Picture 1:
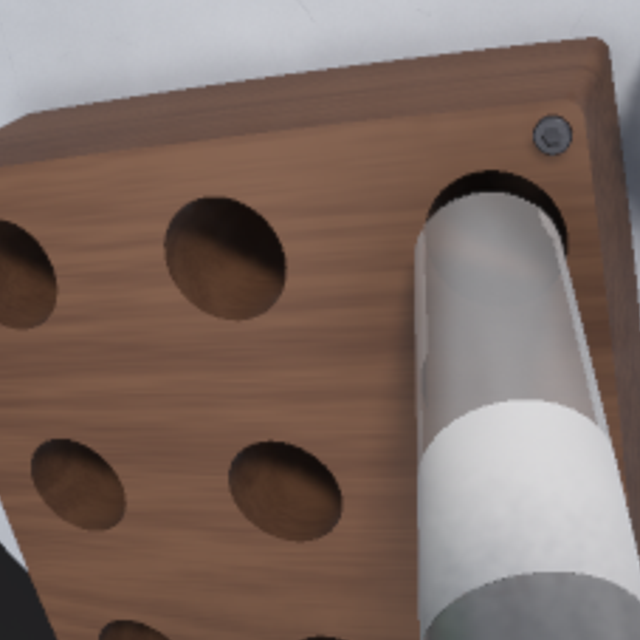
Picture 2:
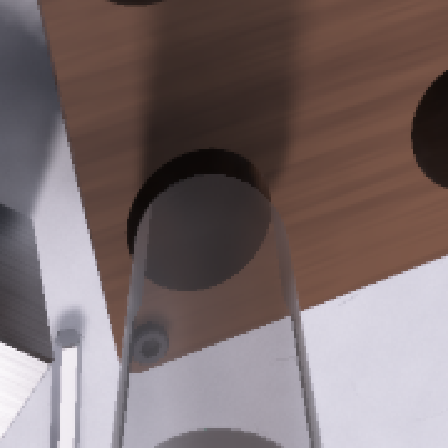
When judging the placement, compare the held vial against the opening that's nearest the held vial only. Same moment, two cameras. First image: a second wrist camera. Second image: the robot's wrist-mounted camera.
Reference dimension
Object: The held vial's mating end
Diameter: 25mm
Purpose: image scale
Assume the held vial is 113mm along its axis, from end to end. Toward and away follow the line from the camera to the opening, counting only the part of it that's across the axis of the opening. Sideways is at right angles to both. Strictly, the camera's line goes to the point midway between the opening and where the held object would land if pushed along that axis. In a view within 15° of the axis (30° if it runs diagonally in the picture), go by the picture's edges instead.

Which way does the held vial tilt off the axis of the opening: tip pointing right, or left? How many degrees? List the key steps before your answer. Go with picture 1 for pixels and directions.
Tip at (488, 256)
50 mm back along its center line: (513, 448)
If it were straight, that would be at (414, 407)
The difference has a component of 108.3 px right
At about 7.75 px/mm, that's 108.3 / 7.75 = 14.0 mm
Its back end leans asin(14.0 / 50) = 16° that way, so its tip points left
So: Left, 16°
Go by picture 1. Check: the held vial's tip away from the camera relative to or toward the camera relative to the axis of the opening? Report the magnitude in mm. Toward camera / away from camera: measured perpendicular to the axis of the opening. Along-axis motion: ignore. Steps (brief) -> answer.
Picture 1: tip at (488, 256), opening at (495, 240)
Picture 2: tip at (211, 247), opening at (200, 220)
Let g be the gap along the axis, d the offset away from picture 1's camera, and s the offset to the right in picture 1
s ≈ 0.1 mm
In picture 1 it looks 3.0 mm out along the axis: 0.41 g + 0.91 d = 3.0
In picture 2 it looks 4.3 mm out along the axis: 0.6 g - 0.58 d - 0.54 s = 4.3
Solving: g = 7.3 mm, d = 0.0 mm
So: 0.0 mm
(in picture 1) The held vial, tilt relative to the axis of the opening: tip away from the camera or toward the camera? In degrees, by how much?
0°
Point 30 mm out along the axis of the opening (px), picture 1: (459, 315)
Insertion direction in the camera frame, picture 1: [0.26, -0.37, 0.89]
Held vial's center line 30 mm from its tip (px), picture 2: (214, 375)
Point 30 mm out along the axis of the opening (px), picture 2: (255, 352)
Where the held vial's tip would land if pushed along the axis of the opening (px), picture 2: (200, 220)
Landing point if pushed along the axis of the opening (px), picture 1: (495, 240)
